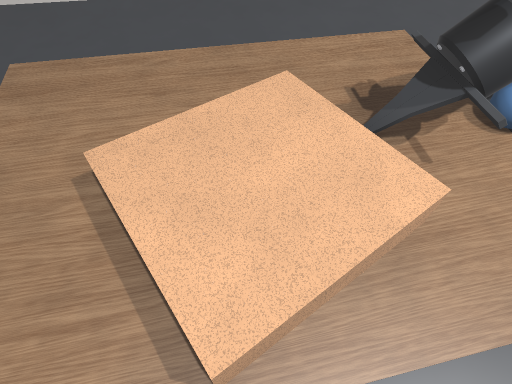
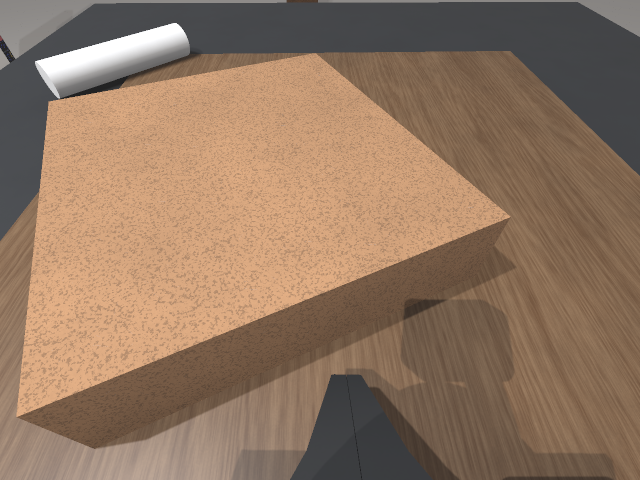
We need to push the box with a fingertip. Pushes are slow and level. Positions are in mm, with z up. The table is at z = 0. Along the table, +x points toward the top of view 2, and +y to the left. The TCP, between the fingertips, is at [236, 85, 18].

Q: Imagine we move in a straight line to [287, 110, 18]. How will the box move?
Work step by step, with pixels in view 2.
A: The push goes from [345, 378] to [288, 272].
In view 2, it goes mostly up.
The center of mass is at [243, 181]. Projected to the push's height, it's at [245, 187].
The push's line passes through the center of mass.
Pushing up, through the center of mass, slides it with almost no turn.
Answer: It slides along with almost no turn.

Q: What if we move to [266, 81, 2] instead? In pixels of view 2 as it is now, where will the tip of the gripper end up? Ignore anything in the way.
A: [348, 325]
